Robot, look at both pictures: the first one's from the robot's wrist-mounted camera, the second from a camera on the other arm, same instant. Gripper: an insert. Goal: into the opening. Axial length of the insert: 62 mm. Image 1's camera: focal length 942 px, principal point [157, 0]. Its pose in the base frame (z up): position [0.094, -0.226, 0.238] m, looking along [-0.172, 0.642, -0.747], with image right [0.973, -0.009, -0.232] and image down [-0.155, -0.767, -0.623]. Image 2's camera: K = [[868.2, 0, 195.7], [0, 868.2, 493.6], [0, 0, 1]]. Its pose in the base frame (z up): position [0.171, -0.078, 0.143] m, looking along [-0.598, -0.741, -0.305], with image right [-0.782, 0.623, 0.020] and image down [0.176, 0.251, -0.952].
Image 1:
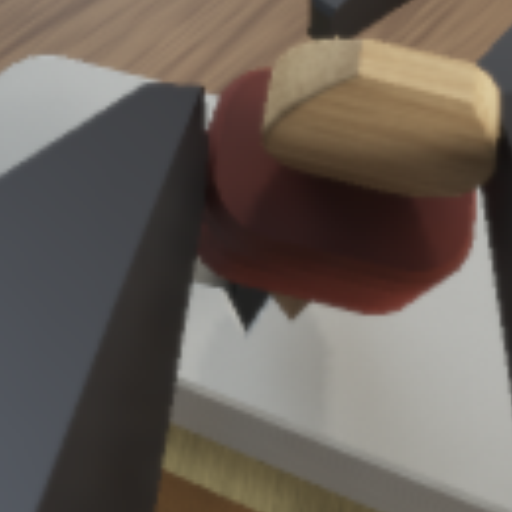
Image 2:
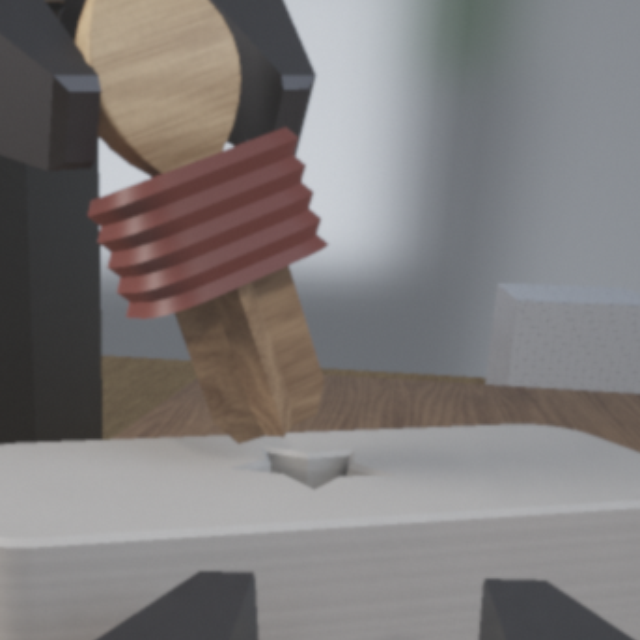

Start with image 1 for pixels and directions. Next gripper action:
Swing the insert's upper end 15° to the left and 15° away from the viewer, pivoting on its tip. Roll it 11° clockwise, as seen from its upper end. Shift the insert 2.9 mm to the left and 4.8 mm away from the viewer. Then slide it straight in.

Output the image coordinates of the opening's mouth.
[249, 254]

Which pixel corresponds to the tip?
[273, 261]

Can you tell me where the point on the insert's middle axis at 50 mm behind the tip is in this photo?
[375, 125]

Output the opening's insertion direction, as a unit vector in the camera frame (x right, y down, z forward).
[0.23, 0.62, 0.75]

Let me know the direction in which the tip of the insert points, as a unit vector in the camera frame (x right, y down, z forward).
[-0.09, 0.50, 0.86]

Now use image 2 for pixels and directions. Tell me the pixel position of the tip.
[274, 426]

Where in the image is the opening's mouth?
[310, 464]

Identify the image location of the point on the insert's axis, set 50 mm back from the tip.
[159, 80]

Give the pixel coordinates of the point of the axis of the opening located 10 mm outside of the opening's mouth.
[314, 399]

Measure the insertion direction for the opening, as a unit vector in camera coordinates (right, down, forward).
[-0.02, 0.95, 0.31]

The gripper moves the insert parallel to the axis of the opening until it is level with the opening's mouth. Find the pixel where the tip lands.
[272, 462]

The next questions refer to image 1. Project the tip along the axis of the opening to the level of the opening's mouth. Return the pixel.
[279, 277]
